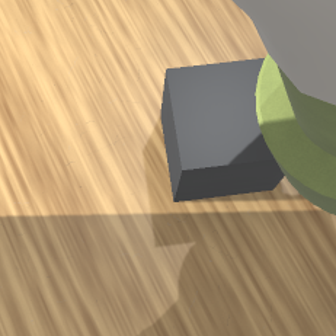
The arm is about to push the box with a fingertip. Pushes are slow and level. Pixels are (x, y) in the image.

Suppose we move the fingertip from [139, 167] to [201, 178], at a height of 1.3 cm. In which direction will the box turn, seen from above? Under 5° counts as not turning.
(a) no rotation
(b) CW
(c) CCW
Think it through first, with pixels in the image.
In the image, it goes mostly right.
The center of mass is at [222, 133]. Projected to the push's height, it's at [217, 145].
The push's line passes below the center of mass.
Pushing right, below the center of mass, turns it counterclockwise.
Answer: c
